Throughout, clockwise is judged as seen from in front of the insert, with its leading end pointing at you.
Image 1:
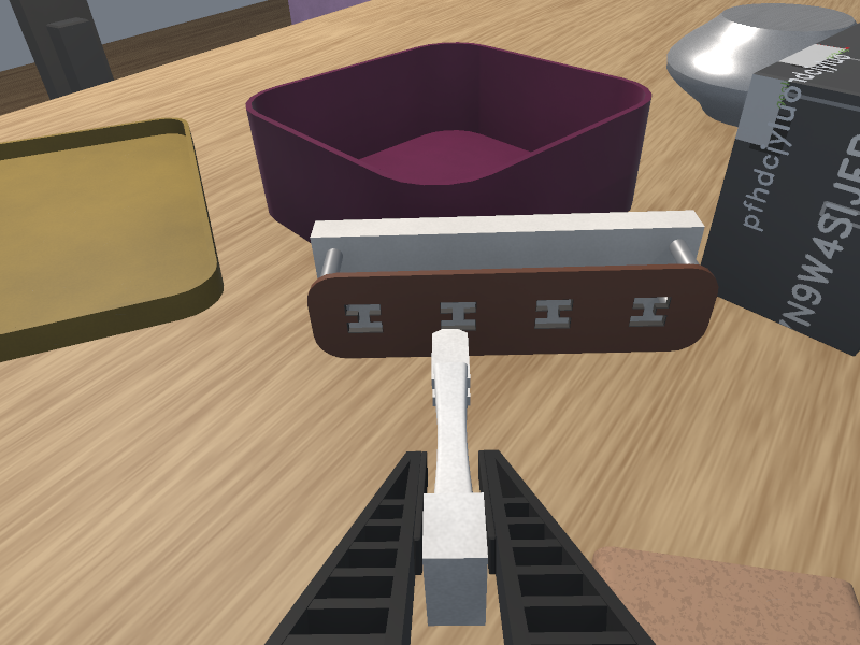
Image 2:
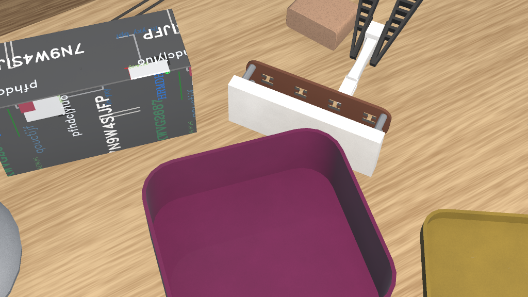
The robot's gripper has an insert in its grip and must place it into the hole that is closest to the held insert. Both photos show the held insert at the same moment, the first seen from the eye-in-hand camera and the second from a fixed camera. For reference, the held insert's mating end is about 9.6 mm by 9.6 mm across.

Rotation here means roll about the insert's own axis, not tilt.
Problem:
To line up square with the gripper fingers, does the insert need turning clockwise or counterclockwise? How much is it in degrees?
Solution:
0 deg
